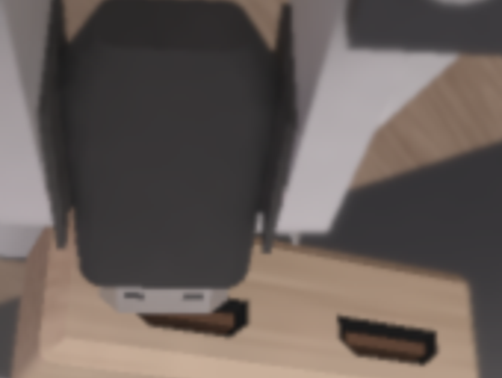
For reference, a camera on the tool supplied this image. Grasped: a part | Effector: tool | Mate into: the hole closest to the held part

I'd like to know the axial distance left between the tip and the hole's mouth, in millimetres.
3.1

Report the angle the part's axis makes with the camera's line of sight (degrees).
27

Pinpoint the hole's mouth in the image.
[190, 311]

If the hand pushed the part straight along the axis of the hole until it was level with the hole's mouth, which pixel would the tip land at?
[154, 304]

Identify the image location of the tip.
[163, 295]

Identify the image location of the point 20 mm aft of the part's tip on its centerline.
[166, 199]

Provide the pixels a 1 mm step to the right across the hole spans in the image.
8.3

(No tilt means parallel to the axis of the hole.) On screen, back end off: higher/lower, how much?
Higher, 4°

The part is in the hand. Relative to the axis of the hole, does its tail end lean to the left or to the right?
Left
